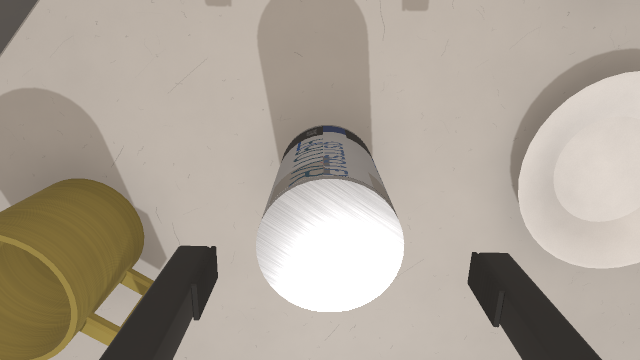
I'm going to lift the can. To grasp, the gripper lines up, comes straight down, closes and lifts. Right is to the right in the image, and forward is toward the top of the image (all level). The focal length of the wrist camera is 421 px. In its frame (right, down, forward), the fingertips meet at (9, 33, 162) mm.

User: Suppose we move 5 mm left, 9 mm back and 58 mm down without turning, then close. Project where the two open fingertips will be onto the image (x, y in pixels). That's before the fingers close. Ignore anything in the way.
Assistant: (236, 222) and (421, 226)

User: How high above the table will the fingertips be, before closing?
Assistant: 88 mm

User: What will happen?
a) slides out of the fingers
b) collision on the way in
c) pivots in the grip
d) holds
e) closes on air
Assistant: d
